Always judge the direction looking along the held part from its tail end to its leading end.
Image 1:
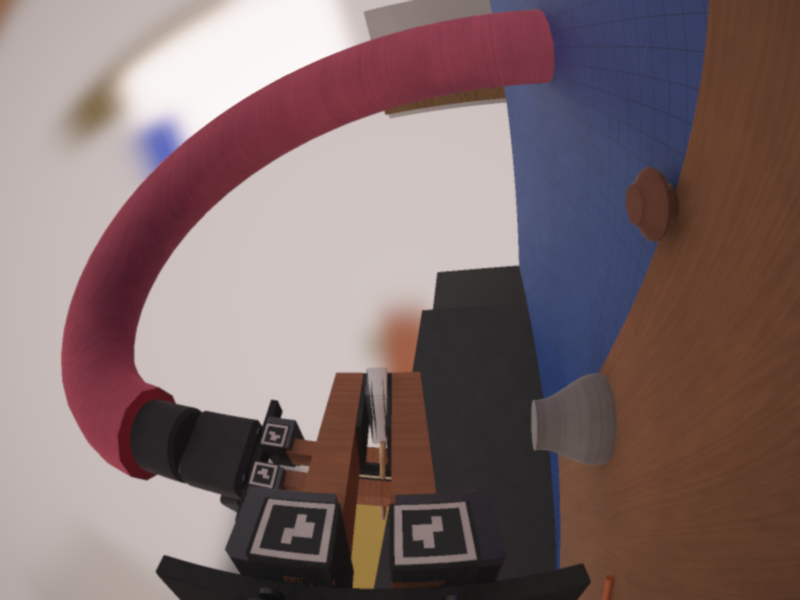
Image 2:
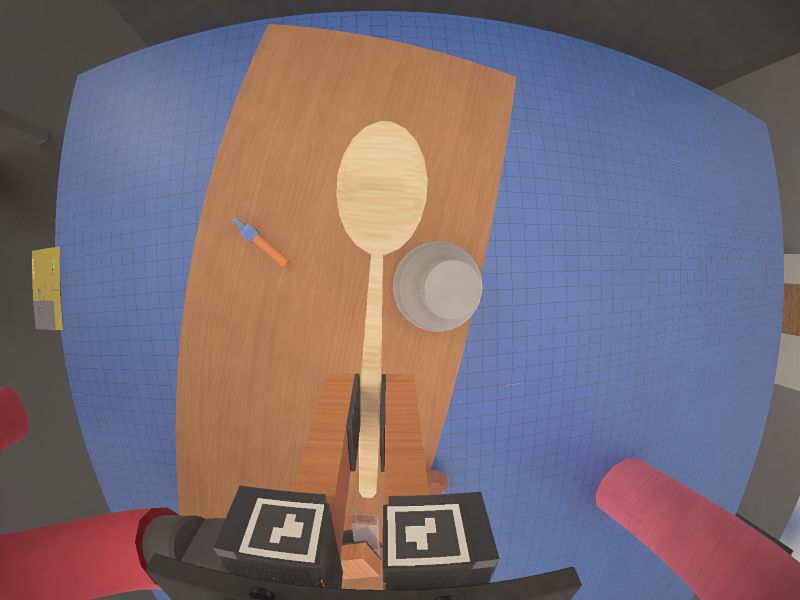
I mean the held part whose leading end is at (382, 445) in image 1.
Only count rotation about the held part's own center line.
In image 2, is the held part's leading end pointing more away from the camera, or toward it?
away
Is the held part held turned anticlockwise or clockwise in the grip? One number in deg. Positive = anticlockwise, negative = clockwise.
-5
